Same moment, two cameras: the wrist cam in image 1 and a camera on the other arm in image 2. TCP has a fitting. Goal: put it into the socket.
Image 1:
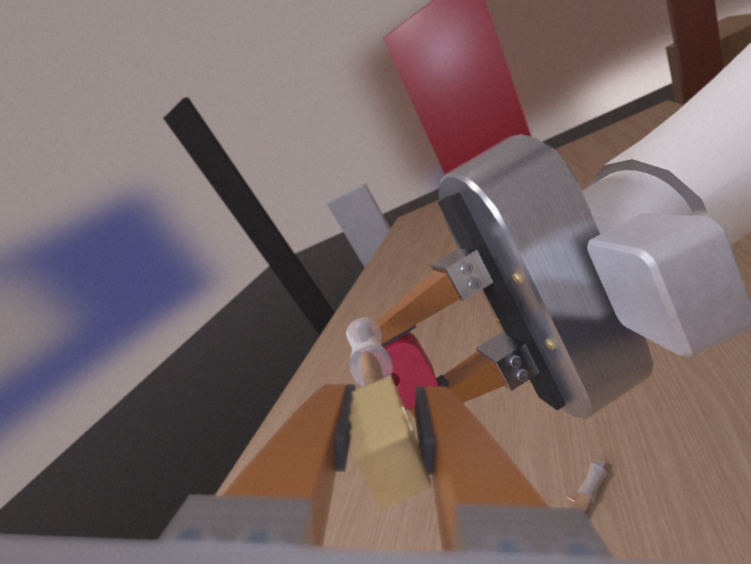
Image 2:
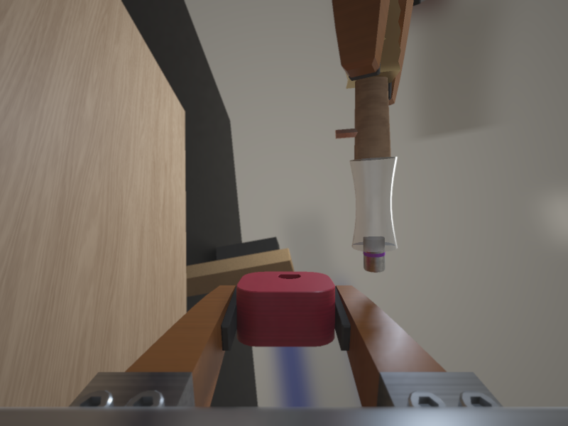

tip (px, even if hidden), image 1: [362, 328]
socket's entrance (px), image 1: [391, 381]
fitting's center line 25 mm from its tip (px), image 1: [367, 351]
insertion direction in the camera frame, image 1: [0.02, -0.22, 0.97]
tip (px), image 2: [374, 269]
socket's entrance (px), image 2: [289, 275]
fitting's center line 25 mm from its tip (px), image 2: [373, 197]
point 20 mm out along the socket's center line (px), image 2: [289, 219]
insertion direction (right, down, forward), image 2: [0.00, 1.00, 0.02]
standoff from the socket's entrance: 0.29 cm
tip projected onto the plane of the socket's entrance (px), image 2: [374, 277]
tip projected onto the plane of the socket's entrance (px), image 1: [363, 325]
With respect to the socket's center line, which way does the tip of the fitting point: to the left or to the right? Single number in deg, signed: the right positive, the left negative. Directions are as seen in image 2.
2
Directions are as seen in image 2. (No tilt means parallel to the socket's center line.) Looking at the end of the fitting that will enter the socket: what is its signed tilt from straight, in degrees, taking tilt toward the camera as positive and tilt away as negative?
-7°
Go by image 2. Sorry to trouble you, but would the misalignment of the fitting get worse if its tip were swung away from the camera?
Yes
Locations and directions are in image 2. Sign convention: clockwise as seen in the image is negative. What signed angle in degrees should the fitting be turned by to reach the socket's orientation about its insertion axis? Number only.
7
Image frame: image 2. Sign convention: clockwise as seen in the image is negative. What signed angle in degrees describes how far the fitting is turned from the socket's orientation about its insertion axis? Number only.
-7
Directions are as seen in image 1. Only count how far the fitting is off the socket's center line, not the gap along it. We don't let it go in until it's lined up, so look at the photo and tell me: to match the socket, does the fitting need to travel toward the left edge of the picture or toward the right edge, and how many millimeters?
Toward the right edge, 13.8 mm
